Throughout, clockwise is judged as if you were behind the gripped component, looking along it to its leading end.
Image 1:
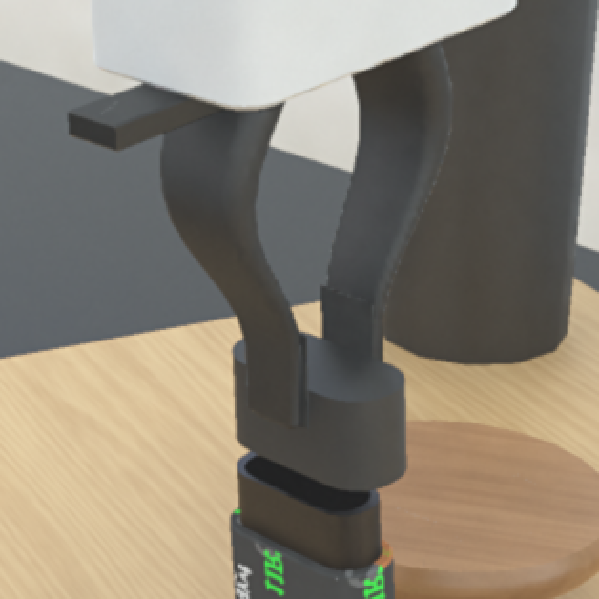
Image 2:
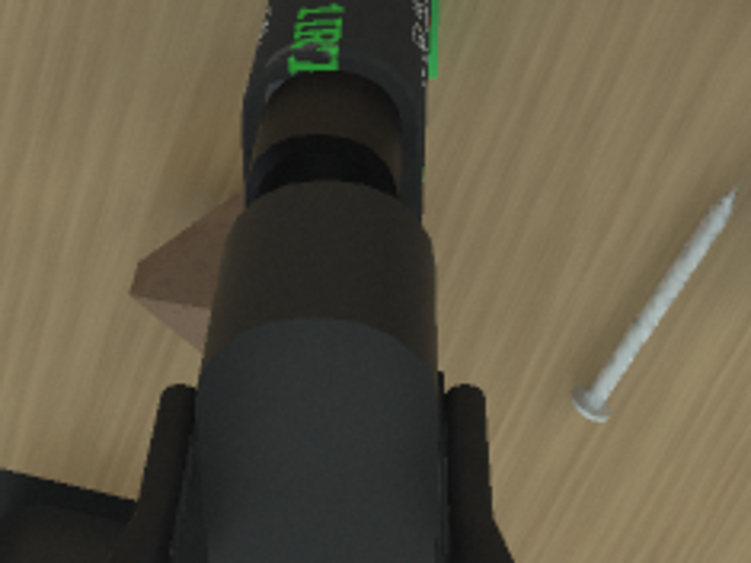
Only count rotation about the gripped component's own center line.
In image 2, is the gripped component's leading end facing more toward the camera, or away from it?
away
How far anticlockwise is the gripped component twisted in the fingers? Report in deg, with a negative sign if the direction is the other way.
0
